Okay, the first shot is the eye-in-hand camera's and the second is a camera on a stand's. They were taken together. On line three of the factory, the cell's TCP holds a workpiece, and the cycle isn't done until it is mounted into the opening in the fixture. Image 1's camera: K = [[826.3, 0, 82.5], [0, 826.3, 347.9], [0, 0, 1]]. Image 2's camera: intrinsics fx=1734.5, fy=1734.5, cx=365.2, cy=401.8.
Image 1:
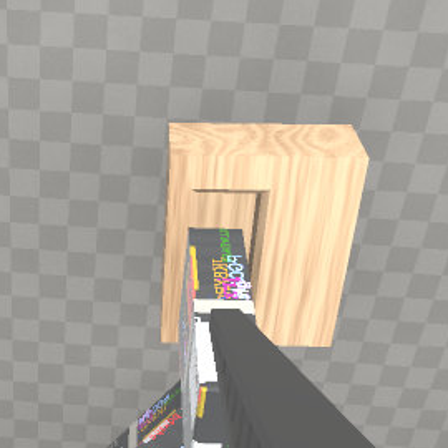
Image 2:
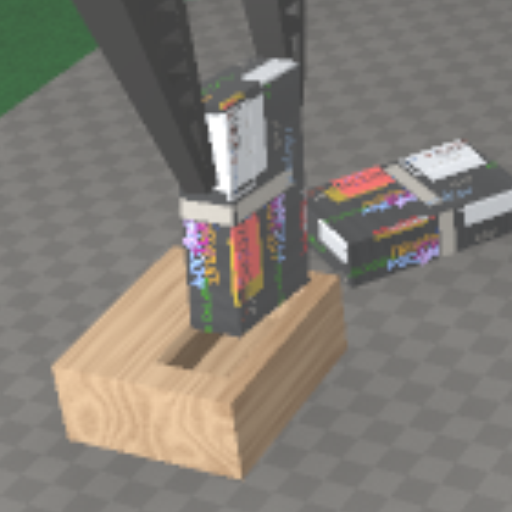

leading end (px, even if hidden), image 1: x=208, y=278
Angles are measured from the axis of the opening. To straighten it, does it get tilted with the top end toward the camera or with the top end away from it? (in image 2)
Top toward
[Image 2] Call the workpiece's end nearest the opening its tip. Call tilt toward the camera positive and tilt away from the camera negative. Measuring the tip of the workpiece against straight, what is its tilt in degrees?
+7°
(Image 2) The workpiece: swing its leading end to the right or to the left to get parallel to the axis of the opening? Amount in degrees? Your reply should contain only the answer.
right, 4°
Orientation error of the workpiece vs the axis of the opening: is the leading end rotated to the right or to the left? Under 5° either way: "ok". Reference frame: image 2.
ok
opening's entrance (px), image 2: x=232, y=324
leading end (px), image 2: x=252, y=306
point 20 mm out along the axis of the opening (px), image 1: x=229, y=302
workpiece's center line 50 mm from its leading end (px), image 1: x=222, y=432
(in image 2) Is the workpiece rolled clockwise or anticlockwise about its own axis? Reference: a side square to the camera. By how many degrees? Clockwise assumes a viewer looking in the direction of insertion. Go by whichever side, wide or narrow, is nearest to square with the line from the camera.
clockwise, 31°
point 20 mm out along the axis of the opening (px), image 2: x=220, y=248
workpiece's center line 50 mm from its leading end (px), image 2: x=237, y=92
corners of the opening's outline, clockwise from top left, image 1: x=197, y=195, x=262, y=196, x=247, y=317, x=188, y=315
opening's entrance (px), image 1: x=223, y=259
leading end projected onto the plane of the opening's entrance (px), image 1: x=207, y=271
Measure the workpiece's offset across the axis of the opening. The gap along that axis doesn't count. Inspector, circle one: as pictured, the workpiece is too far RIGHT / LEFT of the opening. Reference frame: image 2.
Right
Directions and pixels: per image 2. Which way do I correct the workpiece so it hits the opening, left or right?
left
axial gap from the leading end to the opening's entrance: 0.33 cm
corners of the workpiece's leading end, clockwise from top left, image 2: x=194, y=329, x=263, y=276, x=306, y=284, x=240, y=337
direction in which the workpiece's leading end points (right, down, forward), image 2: [0.03, 0.88, 0.47]
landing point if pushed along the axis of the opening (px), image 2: x=254, y=318
